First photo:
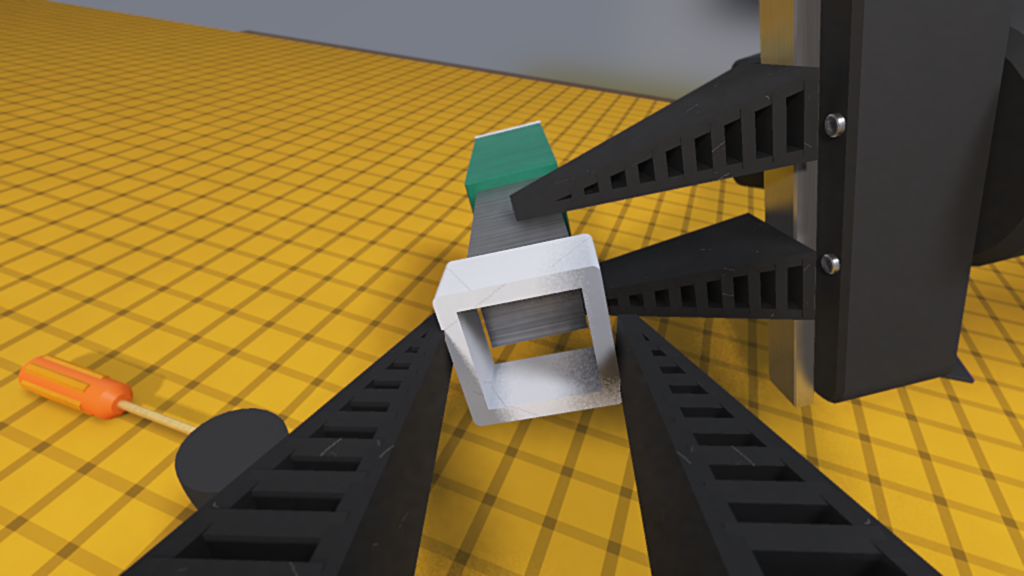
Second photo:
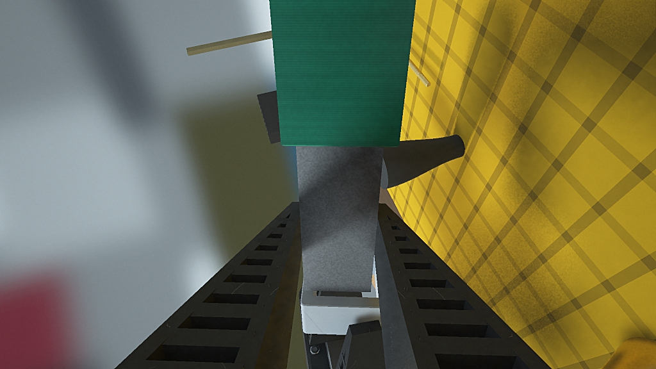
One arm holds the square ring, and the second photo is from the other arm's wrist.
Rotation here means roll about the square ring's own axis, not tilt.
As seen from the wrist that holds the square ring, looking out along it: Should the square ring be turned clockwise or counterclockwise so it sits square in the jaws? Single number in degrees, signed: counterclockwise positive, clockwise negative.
-13
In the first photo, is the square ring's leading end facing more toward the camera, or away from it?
away
